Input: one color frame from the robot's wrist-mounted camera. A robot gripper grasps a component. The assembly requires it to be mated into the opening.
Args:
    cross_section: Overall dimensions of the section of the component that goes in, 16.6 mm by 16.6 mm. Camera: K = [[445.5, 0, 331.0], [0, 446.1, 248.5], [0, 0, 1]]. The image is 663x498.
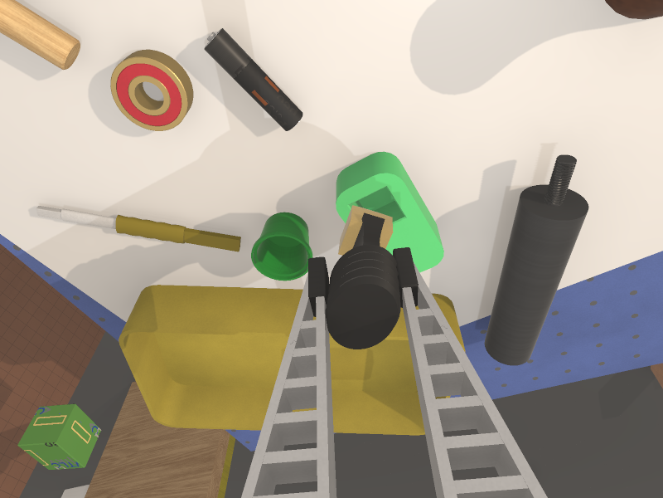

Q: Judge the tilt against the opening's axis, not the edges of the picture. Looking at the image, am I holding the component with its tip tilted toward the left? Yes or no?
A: No
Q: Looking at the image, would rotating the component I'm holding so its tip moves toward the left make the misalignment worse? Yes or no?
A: No
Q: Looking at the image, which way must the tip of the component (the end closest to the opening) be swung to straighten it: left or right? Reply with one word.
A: left
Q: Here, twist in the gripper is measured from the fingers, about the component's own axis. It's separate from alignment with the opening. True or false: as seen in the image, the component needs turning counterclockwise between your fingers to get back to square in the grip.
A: True
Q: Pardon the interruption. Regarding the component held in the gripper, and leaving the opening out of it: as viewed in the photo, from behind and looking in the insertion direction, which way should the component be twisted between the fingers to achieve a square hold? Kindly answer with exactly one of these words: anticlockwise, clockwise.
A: anticlockwise
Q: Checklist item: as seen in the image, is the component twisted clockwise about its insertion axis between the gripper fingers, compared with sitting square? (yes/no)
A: Yes
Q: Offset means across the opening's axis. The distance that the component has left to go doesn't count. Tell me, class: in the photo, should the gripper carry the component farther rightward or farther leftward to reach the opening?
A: It should carry it farther rightward.
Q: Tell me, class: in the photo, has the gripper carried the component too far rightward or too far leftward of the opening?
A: It has carried it too far leftward.
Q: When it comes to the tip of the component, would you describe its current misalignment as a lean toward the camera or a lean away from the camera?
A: Away
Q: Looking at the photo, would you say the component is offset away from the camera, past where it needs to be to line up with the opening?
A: No
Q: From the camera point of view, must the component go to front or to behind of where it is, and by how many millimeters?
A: To behind, 5.7 mm
